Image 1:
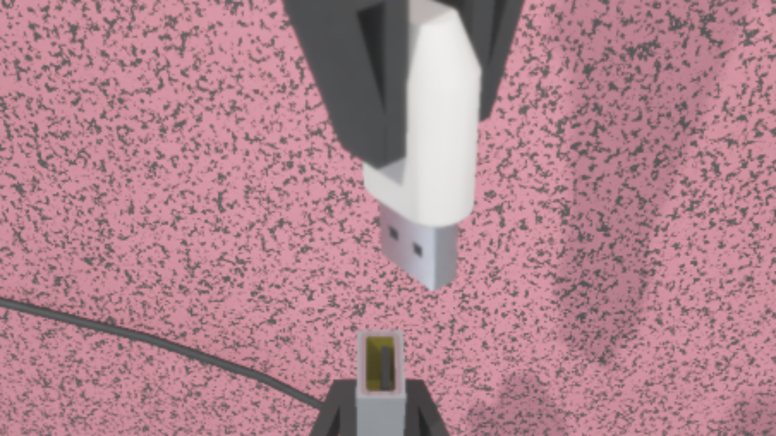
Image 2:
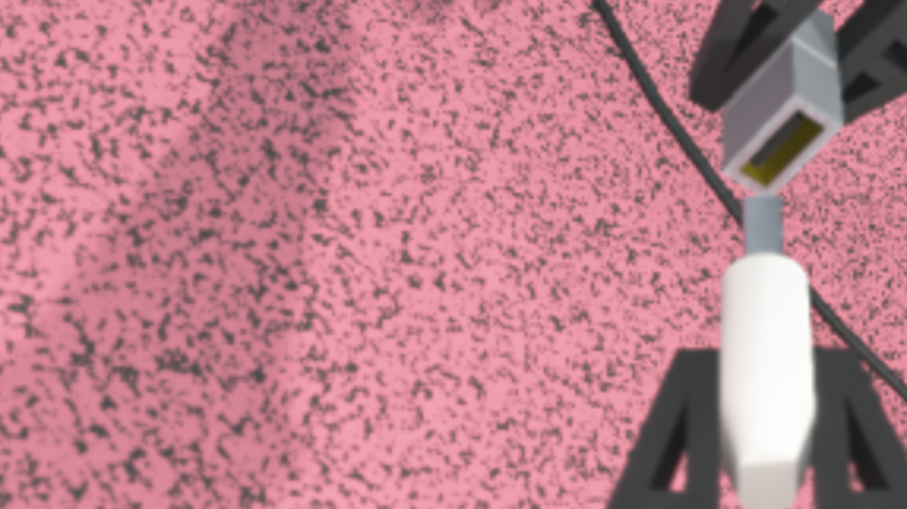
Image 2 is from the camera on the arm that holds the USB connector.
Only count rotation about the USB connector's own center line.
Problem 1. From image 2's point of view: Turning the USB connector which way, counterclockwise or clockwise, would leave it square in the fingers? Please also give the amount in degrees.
0 deg
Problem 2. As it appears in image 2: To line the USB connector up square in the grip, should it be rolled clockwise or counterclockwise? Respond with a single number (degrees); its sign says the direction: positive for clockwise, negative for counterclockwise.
0
